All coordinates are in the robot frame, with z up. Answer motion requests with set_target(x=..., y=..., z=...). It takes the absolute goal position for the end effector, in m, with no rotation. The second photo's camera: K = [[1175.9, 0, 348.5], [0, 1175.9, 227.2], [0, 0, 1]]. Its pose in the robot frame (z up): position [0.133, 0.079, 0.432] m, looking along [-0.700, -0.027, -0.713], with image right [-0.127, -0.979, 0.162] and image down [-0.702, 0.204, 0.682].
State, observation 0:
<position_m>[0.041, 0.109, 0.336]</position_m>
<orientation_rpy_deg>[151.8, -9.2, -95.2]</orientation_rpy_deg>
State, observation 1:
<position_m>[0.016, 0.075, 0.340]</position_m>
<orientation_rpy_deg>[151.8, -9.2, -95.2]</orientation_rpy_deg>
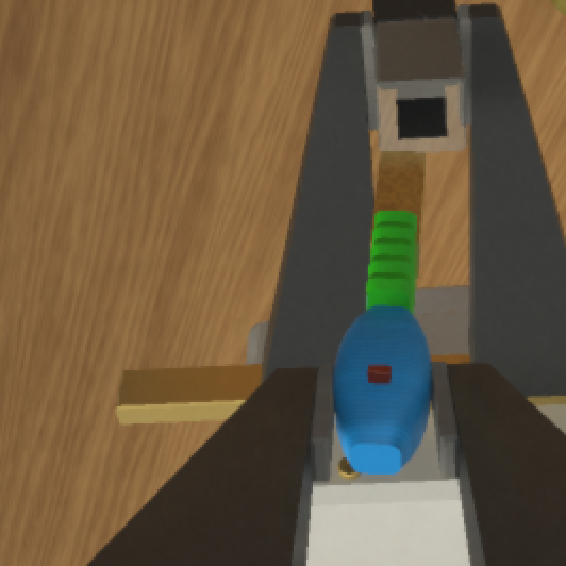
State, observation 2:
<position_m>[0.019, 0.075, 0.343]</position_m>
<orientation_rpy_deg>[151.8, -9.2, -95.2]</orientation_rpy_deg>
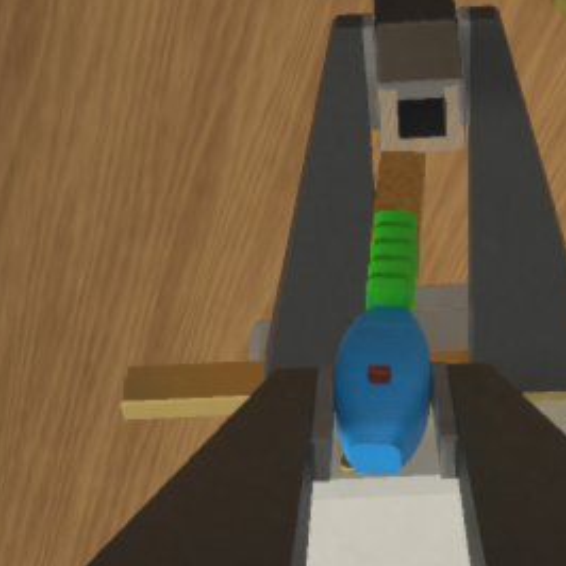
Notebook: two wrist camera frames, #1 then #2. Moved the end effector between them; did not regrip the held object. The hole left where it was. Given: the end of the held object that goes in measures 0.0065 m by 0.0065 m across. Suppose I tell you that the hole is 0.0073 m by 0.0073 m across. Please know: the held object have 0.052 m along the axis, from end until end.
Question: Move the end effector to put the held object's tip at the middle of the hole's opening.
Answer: set_target(x=0.016, y=0.070, z=0.330)
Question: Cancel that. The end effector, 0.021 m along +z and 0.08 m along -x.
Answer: set_target(x=-0.061, y=0.075, z=0.364)
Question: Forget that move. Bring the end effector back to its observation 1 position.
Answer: set_target(x=0.016, y=0.075, z=0.340)
